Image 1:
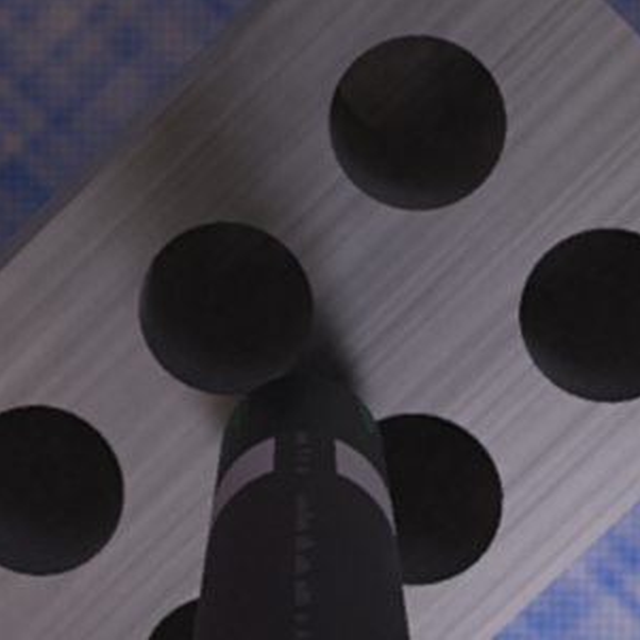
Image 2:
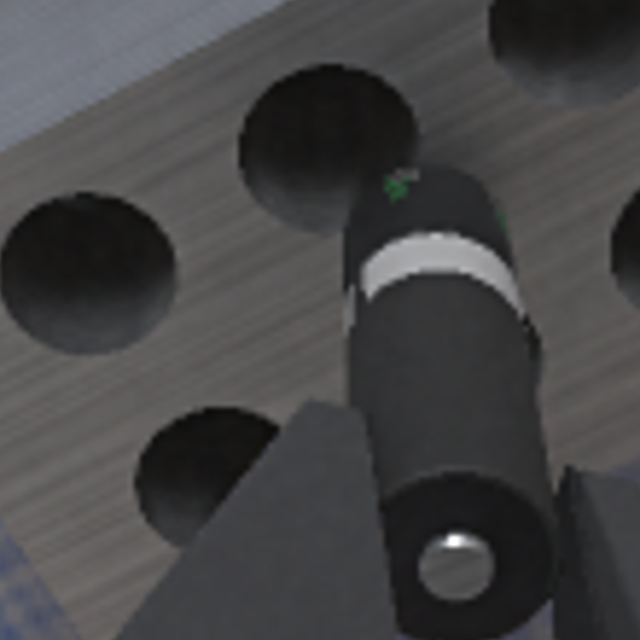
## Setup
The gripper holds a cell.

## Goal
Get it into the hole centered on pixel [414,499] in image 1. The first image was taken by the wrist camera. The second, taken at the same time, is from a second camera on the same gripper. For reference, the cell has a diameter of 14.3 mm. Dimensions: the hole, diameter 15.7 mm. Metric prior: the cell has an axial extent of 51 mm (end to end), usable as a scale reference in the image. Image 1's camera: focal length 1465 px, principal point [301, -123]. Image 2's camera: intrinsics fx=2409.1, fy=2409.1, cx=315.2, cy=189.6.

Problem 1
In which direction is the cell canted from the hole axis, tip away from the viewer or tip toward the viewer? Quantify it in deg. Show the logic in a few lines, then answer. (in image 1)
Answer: If it were straight, the cell would be seen about 24° from end-on
It's seen about 22° from end-on
Its rear end leans 24 - 22 = 2° toward the viewer, so its tip points away from the viewer
So: 2 degrees away

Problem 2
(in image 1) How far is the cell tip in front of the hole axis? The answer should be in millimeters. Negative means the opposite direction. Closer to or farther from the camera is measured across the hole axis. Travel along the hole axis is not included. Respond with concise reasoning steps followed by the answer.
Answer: Image 1: tip at [301, 453], hole at [414, 499]
Image 2: tip at [425, 238], hole at [330, 150]
Let g be the gap along the axis, d the offset away from image 1's camera, and s the offset to the right in image 1
s ≈ -10.0 mm
In image 1 it looks -4.2 mm out along the axis: 0.43 g + 0.9 d + 0.07 s = -4.2
In image 2 it looks 8.7 mm out along the axis: 0.38 g - 0.84 d - 0.39 s = 8.7
Solving: g = 2.0 mm, d = -4.8 mm
So: 4.8

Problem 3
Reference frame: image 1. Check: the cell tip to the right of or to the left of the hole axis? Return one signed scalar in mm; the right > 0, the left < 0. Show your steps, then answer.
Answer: Tip at [301, 453], hole at [414, 499]
Gap along the axis ≈ 2.1 mm
Pushed straight in, it lands at [302, 444]
Its miss has a component of 112.3 px to the left
Scale that way ≈ 11.25 px/mm
Offset = 112.3 / 11.25 = 10.0 mm
So: -10.0

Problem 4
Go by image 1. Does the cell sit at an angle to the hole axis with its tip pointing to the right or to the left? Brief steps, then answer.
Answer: Tip at [301, 453]
20 mm back along its center line: [301, 560]
If it were straight, that would be at [290, 569]
The difference has a component of 11.2 px to the right
At about 13.5 px/mm, that's 11.2 / 13.5 = 0.8 mm
Its rear end leans asin(0.8 / 20) = 2° that way, so its tip points to the left
So: left
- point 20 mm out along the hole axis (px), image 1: [424, 621]
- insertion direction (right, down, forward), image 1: [0.04, -0.04, 1.00]
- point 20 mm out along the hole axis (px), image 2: [344, 248]
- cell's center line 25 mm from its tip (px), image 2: [439, 380]
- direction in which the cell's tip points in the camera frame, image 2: [0.00, -0.42, 0.91]
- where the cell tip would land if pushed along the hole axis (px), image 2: [423, 228]

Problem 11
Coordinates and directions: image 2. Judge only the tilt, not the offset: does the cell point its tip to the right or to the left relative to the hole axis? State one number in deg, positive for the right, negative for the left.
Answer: 3

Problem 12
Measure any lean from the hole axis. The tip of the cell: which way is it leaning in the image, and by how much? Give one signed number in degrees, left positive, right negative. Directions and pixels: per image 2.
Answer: -3°

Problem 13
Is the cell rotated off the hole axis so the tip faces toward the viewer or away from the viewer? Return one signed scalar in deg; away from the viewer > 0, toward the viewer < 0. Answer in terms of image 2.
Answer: -1
